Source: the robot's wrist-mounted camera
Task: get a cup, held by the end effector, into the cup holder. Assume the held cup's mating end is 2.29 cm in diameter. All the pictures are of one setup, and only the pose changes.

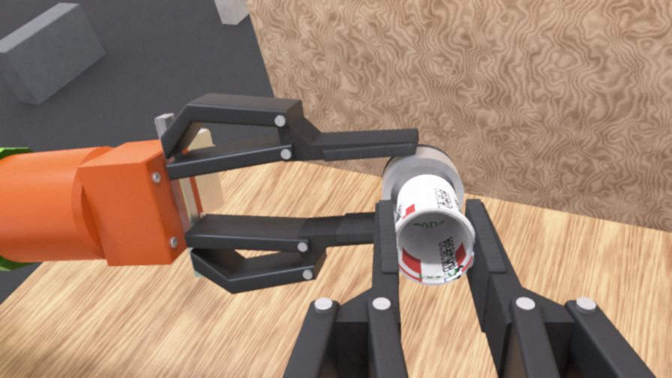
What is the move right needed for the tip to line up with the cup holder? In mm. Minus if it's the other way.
-1.0
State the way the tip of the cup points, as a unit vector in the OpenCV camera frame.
[0.10, -0.35, 0.93]

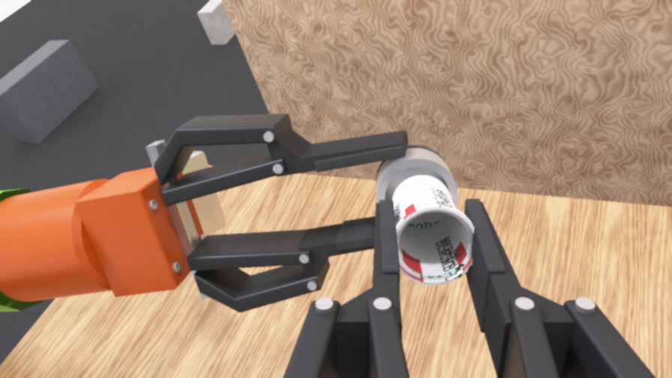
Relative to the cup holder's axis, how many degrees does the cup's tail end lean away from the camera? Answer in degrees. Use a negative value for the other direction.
0
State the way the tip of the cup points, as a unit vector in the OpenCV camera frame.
[0.04, -0.34, 0.94]
